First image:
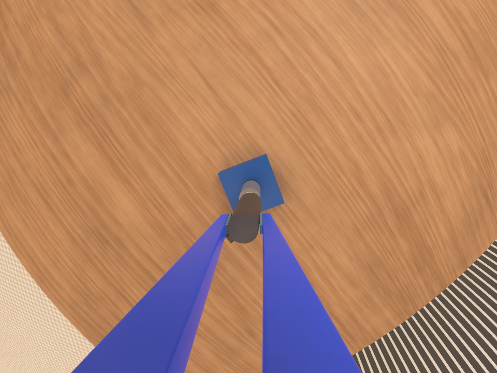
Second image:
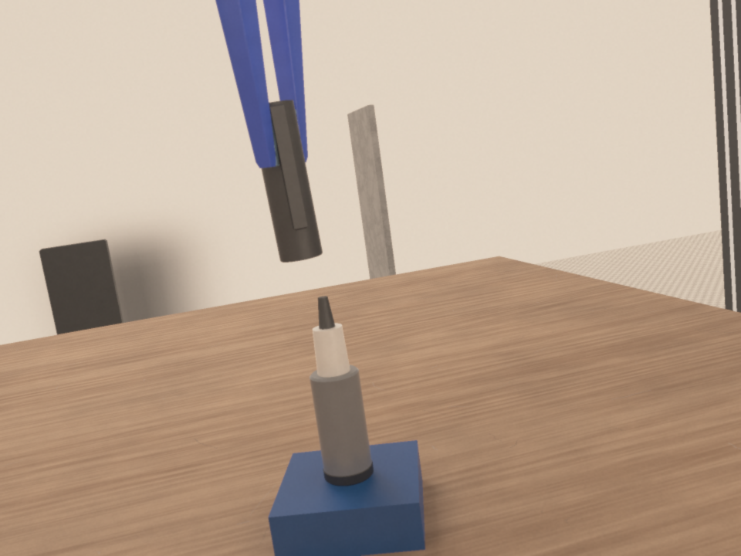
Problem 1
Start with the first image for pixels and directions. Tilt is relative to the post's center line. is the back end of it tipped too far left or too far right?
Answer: left
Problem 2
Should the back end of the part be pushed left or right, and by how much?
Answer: Right, 2°
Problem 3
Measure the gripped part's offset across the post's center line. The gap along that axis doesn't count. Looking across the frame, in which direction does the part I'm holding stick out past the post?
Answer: To the right.
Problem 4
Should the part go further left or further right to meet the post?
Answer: left
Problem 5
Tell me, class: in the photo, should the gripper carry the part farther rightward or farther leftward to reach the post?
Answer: It should carry it farther leftward.
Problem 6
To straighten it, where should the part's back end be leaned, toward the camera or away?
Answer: It should be leaned away from the camera.
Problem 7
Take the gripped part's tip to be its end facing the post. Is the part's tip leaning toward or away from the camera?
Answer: It's leaning away from the camera.
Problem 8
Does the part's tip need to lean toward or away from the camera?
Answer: It needs to lean toward the camera.
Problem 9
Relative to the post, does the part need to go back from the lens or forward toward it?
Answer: Back from the lens, 6.6 mm.
